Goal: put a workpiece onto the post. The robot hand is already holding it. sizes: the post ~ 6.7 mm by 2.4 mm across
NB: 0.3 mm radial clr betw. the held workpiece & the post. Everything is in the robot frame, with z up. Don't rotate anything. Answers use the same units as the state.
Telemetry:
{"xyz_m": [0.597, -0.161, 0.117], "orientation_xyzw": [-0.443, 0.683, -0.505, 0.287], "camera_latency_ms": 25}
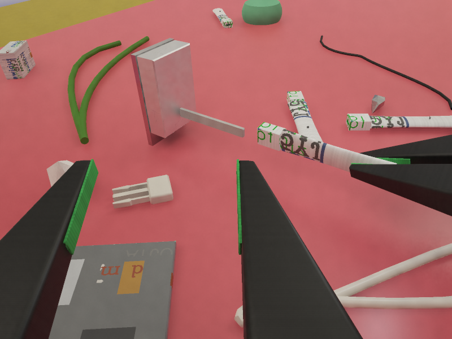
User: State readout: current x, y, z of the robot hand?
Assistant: [0.597, -0.161, 0.117]
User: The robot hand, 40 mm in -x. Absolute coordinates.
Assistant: [0.557, -0.161, 0.117]
